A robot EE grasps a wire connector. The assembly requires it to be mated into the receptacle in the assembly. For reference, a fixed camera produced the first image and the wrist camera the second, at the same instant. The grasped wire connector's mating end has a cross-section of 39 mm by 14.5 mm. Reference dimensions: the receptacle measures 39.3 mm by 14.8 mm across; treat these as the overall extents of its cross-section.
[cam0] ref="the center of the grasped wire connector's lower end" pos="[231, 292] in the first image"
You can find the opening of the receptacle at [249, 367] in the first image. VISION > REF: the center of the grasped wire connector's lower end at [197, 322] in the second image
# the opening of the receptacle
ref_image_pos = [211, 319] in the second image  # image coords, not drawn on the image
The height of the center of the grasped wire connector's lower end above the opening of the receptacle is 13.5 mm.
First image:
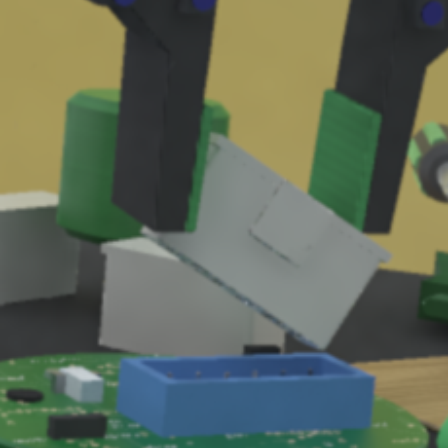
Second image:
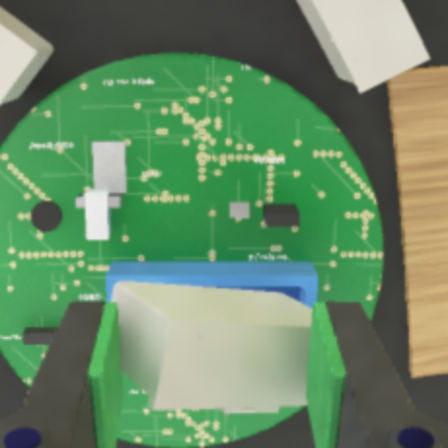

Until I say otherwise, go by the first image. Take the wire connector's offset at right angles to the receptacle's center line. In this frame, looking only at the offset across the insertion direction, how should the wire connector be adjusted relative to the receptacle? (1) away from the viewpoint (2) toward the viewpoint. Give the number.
2
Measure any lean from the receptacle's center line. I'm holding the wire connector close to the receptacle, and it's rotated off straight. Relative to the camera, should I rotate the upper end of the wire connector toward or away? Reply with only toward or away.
toward
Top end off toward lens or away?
away
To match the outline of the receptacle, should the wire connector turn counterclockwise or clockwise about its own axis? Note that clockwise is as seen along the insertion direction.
counterclockwise
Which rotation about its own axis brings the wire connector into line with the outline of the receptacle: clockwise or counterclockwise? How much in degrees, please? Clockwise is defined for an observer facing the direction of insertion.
counterclockwise, 14 degrees
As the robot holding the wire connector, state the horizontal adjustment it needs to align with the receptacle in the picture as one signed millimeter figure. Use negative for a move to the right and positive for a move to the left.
-5 mm
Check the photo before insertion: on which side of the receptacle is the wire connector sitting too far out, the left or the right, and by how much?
The left, 5 mm
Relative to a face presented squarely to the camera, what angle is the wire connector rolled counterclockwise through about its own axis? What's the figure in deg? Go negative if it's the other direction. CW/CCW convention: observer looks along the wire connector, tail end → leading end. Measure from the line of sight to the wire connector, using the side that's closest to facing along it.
16
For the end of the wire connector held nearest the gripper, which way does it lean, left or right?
right
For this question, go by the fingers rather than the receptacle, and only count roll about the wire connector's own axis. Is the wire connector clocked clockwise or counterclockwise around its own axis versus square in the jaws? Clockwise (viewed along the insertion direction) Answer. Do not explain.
clockwise
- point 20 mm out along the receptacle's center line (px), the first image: [259, 263]
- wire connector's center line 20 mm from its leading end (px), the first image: [290, 203]
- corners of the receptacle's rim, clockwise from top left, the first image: [137, 360], [320, 356], [359, 374], [172, 380]
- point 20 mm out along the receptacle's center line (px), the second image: [212, 358]
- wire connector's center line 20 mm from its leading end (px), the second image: [257, 361]
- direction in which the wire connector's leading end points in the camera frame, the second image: [-0.52, -0.38, 0.77]
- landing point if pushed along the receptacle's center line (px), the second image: [198, 298]
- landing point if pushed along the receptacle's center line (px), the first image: [225, 362]
